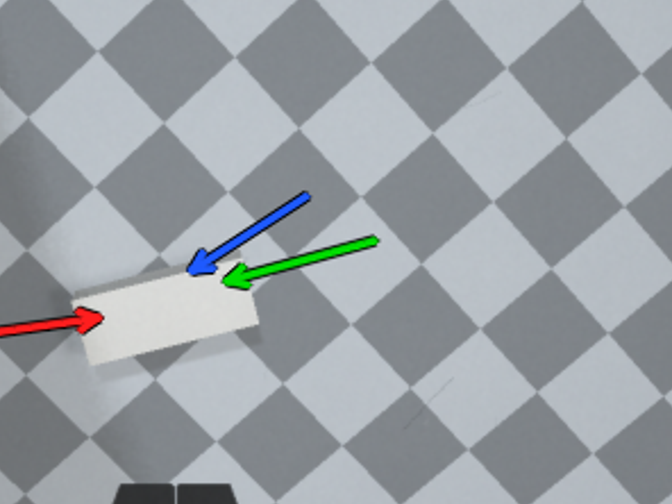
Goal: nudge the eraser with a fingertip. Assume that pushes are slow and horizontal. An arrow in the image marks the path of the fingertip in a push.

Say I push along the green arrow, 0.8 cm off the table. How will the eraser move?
It slides along with almost no turn.
